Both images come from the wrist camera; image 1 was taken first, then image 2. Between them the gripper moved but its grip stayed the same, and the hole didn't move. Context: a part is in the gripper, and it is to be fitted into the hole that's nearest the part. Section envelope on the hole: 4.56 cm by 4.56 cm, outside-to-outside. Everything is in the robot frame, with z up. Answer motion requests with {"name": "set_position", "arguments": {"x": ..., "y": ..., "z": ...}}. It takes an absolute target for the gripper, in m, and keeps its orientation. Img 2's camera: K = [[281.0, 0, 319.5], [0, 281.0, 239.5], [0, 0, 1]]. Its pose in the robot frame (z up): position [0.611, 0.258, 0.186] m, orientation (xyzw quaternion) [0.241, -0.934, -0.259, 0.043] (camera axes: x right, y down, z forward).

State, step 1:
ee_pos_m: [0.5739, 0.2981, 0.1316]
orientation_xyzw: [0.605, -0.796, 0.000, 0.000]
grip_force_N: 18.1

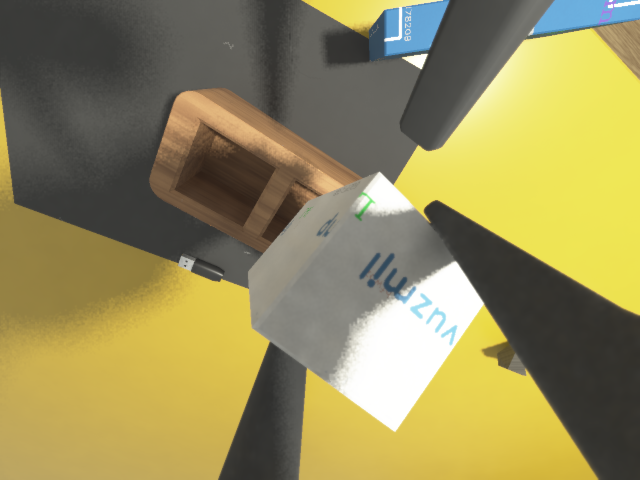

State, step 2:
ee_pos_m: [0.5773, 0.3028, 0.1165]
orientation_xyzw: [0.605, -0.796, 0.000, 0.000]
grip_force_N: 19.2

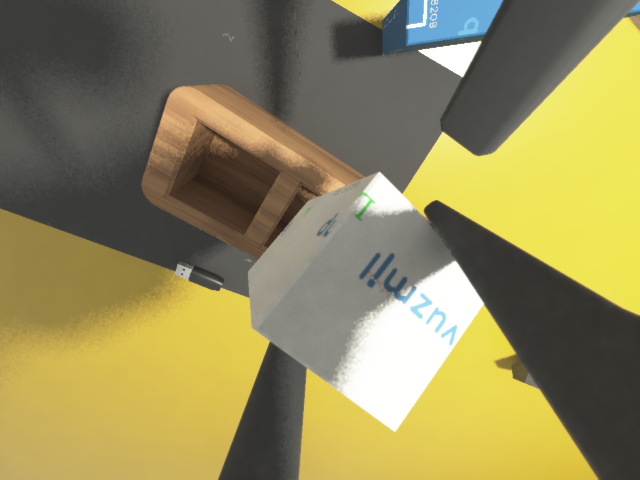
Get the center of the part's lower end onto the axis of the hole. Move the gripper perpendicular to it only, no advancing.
{"name": "set_position", "arguments": {"x": 0.5770, "y": 0.3033, "z": 0.1165}}
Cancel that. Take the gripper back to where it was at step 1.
{"name": "set_position", "arguments": {"x": 0.5739, "y": 0.2981, "z": 0.1316}}
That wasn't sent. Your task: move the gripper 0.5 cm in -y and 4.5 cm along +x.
{"name": "set_position", "arguments": {"x": 0.6223, "y": 0.2978, "z": 0.1165}}
